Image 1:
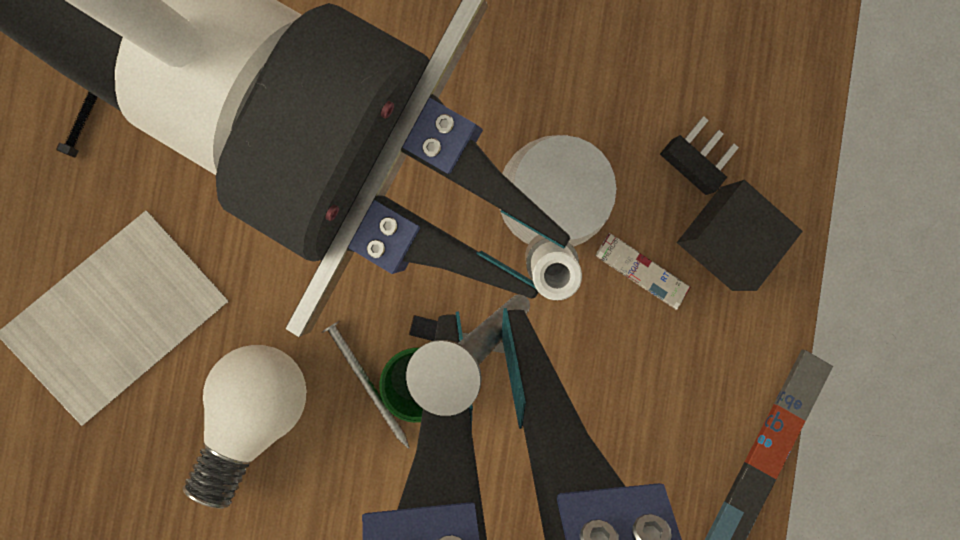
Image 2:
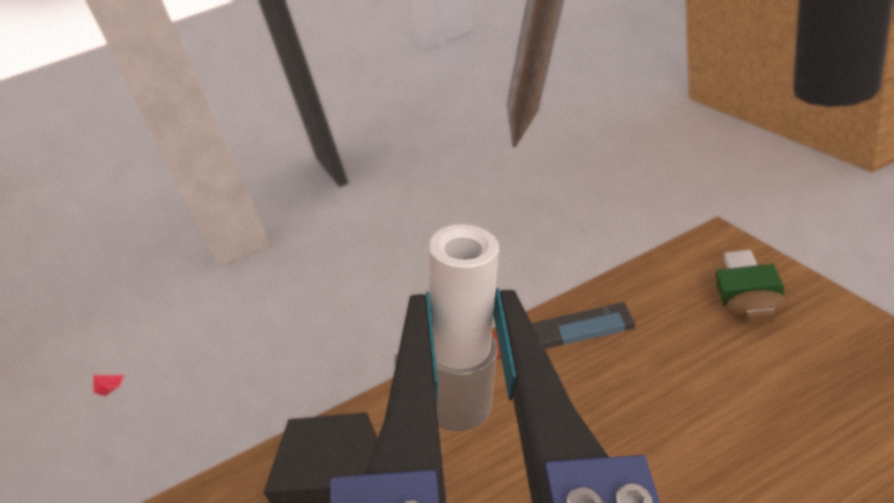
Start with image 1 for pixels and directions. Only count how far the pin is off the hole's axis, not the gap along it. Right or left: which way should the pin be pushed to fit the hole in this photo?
It should be pushed to the right.
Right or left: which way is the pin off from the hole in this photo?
It's off to the left.
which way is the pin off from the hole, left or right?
left
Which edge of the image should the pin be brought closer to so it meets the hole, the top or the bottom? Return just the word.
top
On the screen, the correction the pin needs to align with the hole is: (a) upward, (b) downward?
(a) upward
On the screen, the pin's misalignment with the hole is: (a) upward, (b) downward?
(b) downward
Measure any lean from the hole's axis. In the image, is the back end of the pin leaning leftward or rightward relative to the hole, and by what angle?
Leftward, 10°
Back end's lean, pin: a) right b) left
b
